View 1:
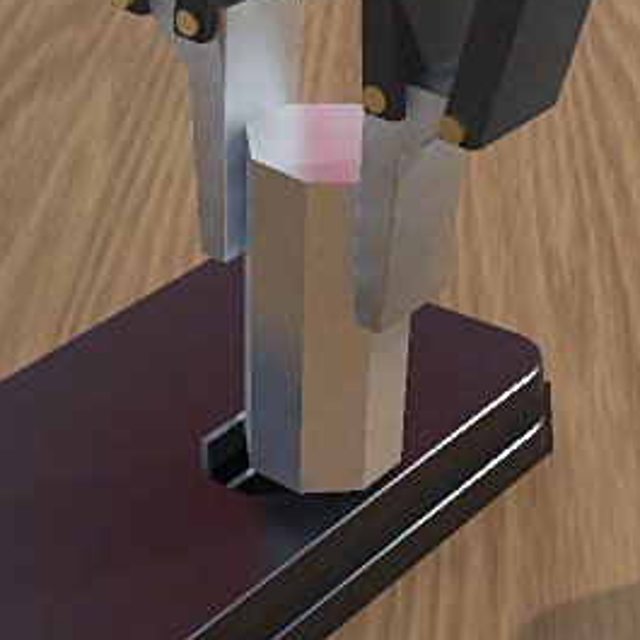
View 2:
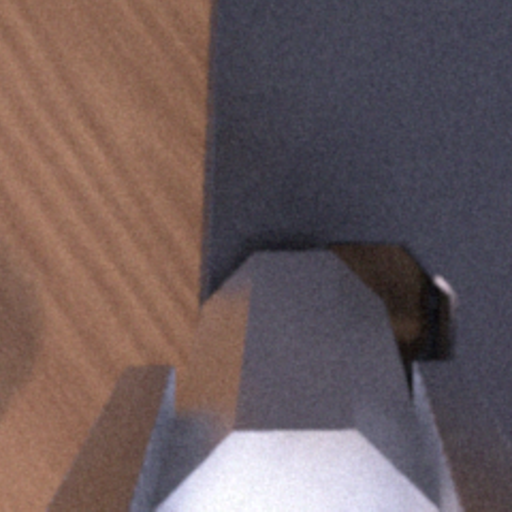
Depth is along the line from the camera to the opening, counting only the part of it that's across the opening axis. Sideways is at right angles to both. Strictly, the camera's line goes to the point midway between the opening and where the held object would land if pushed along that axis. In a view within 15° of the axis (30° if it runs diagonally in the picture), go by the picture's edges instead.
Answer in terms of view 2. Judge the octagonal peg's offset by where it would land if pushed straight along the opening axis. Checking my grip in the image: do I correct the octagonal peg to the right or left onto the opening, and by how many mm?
Right, 11 mm
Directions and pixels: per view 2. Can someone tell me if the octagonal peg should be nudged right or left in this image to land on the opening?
It should be nudged right.
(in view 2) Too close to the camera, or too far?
Too close.
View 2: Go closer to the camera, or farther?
Farther.
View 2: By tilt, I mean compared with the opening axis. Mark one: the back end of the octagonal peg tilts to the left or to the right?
left
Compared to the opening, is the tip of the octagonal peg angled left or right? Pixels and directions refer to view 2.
Right.
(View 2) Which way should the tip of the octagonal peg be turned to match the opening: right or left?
Left
